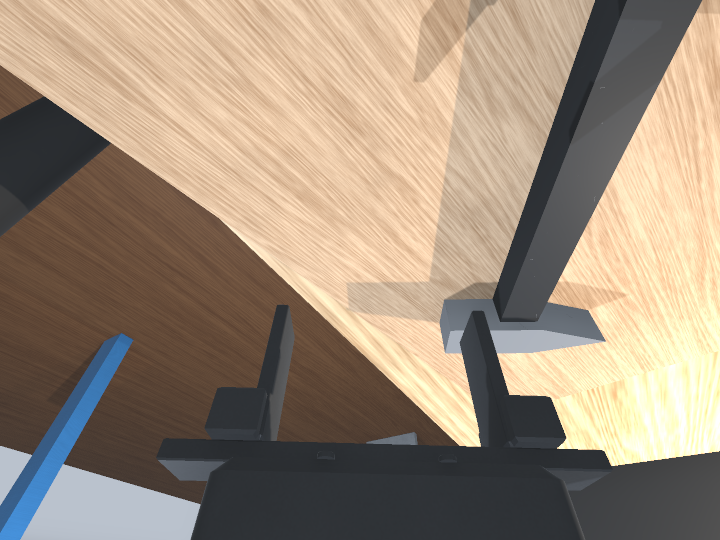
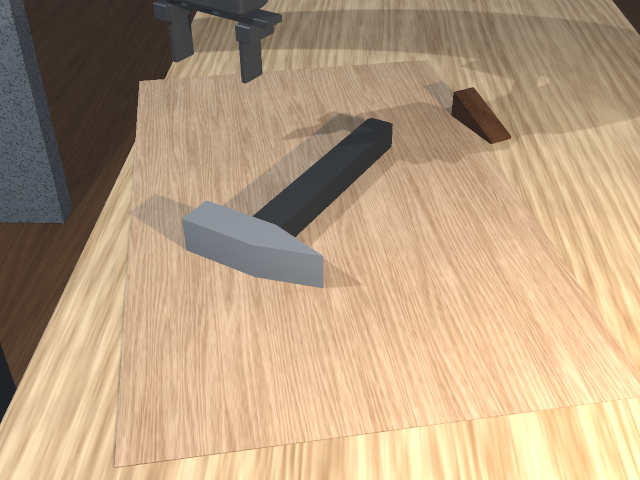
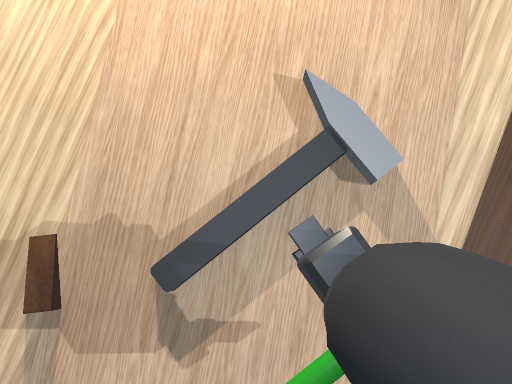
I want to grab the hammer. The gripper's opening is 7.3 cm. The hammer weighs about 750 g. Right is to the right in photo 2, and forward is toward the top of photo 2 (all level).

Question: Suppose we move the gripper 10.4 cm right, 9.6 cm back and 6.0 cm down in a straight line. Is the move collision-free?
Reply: Yes
